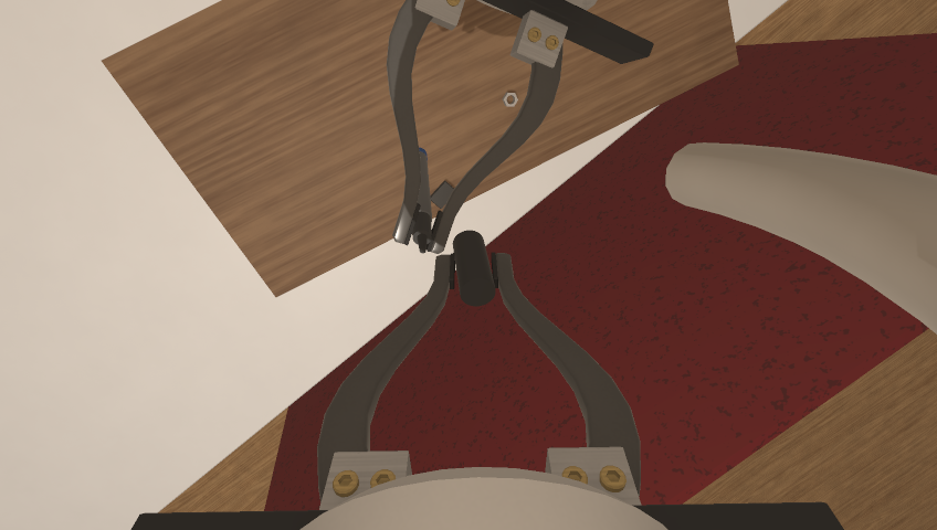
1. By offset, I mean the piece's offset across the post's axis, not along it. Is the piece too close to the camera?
Yes.

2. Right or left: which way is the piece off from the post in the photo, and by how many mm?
Right, 19 mm

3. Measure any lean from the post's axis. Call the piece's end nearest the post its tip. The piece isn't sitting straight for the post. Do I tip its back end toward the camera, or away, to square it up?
Away

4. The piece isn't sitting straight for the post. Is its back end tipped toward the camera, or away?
Toward
